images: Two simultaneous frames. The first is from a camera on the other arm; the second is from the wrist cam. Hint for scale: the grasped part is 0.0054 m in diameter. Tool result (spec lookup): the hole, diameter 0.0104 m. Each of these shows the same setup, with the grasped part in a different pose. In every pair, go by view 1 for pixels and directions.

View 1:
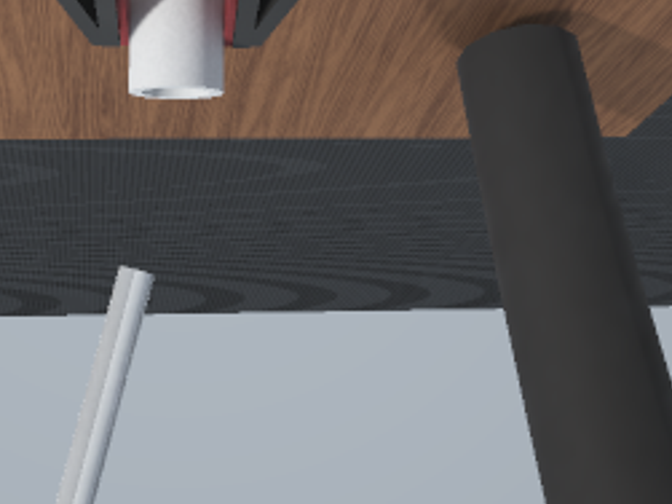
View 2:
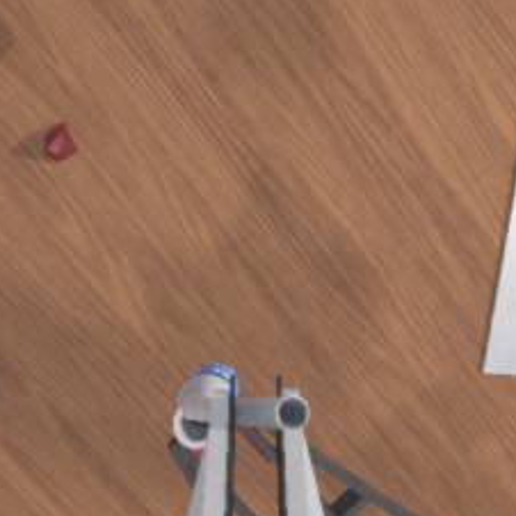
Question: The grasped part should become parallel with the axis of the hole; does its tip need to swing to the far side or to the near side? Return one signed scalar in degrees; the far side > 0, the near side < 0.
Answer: -3.4
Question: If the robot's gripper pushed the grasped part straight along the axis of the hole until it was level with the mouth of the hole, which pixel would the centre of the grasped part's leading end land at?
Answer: (139, 97)
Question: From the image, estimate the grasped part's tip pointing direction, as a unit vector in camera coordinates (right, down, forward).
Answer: [0.25, -0.94, 0.21]

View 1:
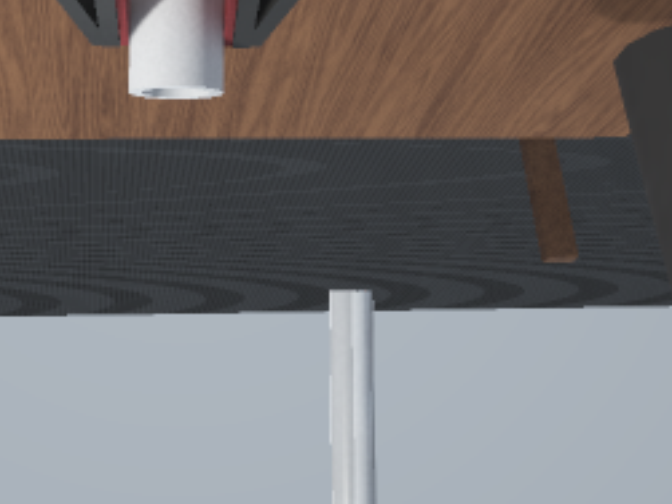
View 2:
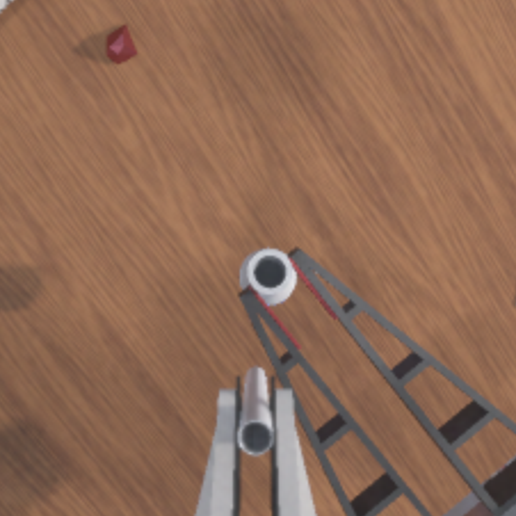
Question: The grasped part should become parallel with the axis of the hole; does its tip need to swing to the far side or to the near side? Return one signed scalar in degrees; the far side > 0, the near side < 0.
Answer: 0.0
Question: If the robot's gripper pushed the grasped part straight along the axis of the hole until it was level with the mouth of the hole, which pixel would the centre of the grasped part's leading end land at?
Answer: (347, 72)
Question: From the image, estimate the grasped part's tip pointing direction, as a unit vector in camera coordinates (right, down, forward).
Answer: [0.01, -0.99, 0.15]

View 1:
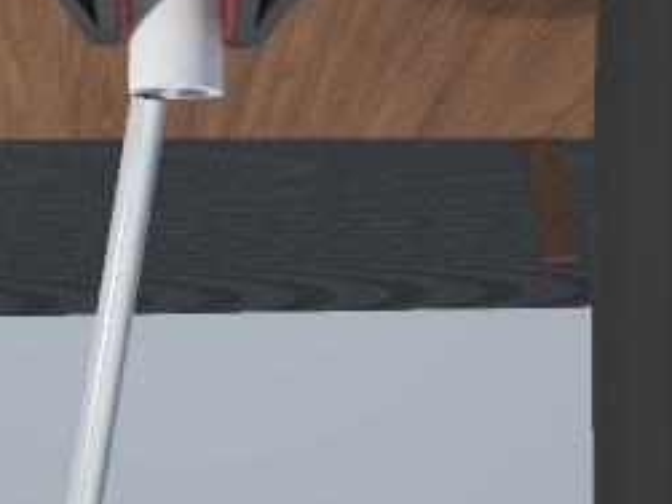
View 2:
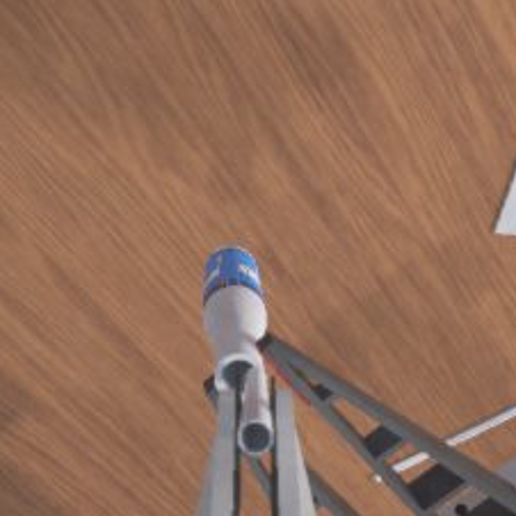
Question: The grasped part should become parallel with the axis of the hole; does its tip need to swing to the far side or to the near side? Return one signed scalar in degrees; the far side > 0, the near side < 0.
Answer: +15.7
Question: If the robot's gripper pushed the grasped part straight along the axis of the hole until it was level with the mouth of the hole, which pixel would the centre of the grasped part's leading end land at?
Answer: (149, 90)
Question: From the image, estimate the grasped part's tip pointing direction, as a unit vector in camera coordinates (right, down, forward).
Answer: [0.16, -0.98, -0.12]

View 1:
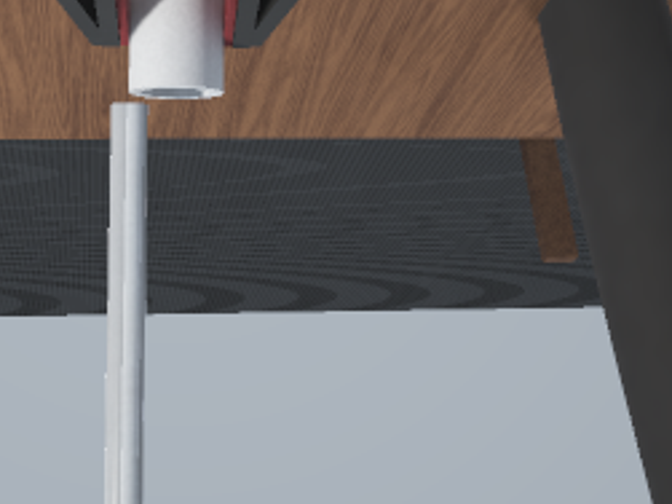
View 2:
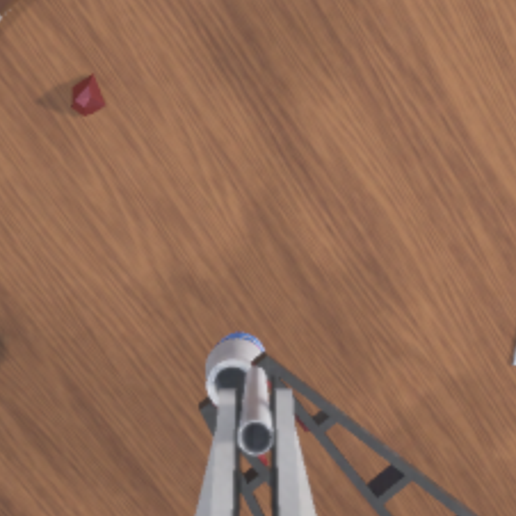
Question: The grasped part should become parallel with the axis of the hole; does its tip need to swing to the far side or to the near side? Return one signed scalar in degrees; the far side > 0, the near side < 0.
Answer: 0.0
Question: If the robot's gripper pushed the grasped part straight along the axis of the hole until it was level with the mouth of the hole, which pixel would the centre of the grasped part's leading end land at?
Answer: (129, 90)
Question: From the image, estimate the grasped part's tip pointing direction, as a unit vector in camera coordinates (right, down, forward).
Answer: [0.01, -0.99, 0.15]

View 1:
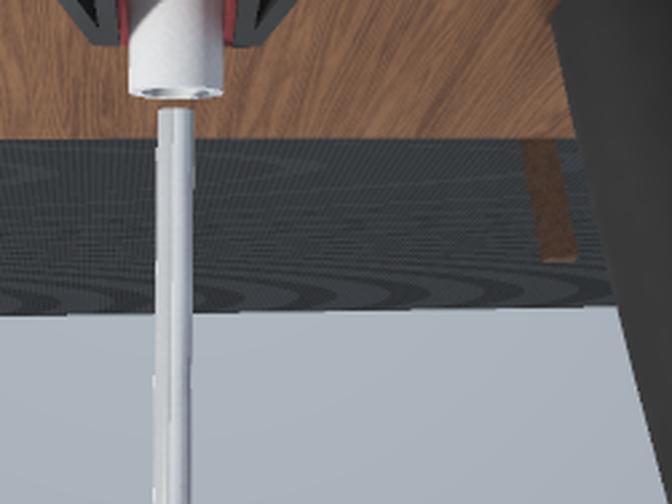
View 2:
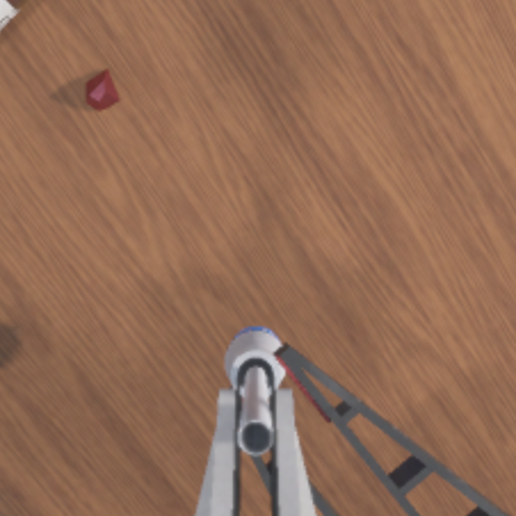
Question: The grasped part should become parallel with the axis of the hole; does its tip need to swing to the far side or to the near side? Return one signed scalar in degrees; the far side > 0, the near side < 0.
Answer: 0.0
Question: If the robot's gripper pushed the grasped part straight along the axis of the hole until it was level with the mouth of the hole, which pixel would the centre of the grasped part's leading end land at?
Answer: (176, 92)
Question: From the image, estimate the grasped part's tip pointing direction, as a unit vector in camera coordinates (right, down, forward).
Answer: [0.01, -0.99, 0.15]

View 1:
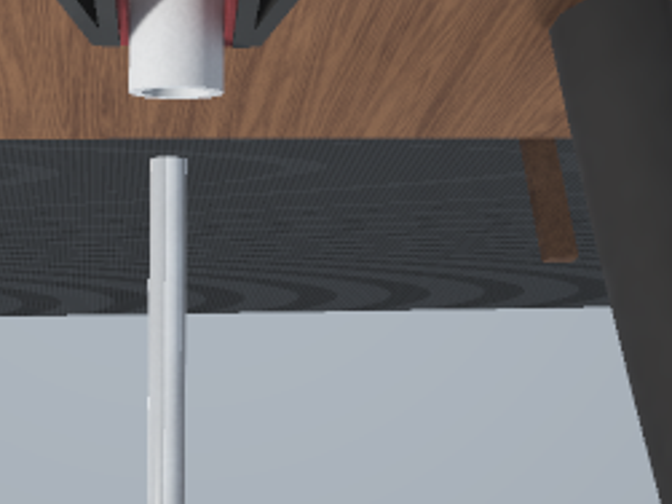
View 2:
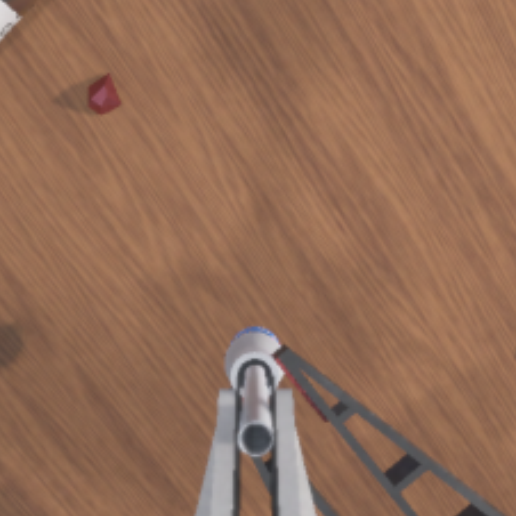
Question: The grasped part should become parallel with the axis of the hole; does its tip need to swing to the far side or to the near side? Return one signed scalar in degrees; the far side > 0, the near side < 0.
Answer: -0.2
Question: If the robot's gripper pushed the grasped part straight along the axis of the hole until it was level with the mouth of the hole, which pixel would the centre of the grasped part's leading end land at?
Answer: (169, 93)
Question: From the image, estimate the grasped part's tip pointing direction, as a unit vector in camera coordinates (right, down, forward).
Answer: [0.01, -0.99, 0.15]
